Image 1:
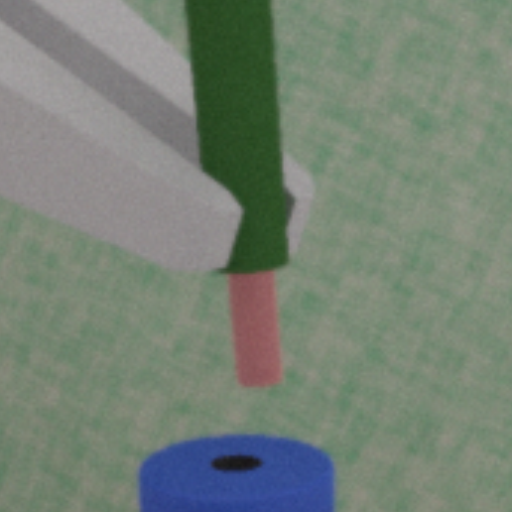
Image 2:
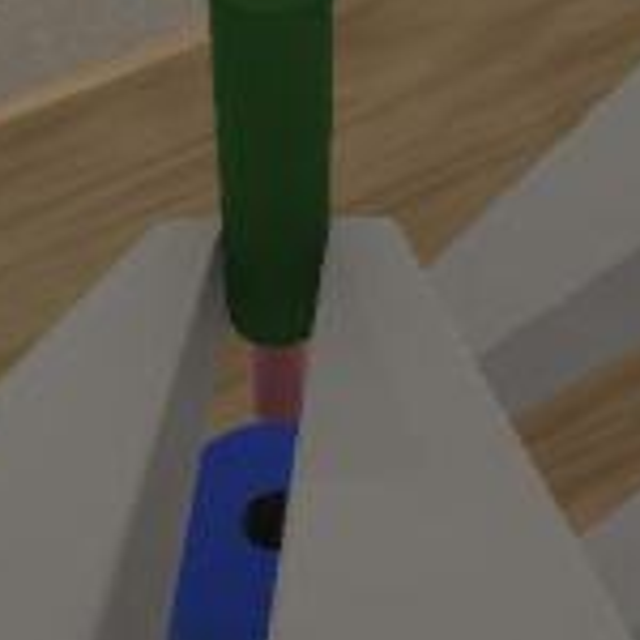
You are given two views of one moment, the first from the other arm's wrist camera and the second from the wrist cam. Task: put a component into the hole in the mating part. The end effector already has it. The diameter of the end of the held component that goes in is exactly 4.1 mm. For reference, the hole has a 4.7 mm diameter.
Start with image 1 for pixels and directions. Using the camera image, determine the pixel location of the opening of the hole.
(236, 463)
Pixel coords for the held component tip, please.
(259, 380)
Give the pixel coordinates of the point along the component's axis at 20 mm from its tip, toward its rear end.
(240, 152)
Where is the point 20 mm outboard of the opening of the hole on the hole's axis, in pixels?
(231, 245)
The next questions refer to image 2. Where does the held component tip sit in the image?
(280, 401)
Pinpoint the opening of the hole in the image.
(275, 520)
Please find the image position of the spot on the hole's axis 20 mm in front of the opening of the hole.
(256, 330)
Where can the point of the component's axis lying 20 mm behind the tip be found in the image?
(275, 206)
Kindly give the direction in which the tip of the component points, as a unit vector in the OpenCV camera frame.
[-0.03, 0.79, 0.61]
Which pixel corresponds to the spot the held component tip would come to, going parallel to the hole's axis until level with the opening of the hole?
(287, 477)
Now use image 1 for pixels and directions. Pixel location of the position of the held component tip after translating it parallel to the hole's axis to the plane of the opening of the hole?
(261, 472)
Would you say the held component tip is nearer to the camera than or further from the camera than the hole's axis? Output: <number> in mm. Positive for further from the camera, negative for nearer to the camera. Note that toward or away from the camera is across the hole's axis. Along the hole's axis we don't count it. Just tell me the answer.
-2.8
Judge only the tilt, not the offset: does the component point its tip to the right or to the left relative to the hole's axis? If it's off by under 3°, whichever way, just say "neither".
Right
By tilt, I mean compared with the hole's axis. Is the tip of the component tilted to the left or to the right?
The tip is tilted to the right.
